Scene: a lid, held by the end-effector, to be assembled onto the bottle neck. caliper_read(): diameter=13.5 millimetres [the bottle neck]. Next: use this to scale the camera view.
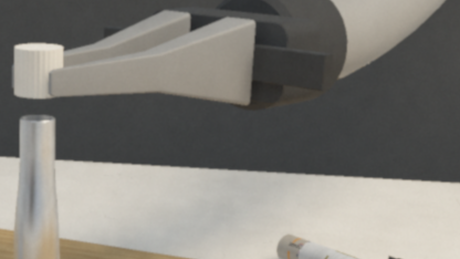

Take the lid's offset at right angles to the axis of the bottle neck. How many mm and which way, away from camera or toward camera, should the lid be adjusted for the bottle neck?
18.5 mm toward the camera.
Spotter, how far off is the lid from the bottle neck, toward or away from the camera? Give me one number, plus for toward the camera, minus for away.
-18.5 mm
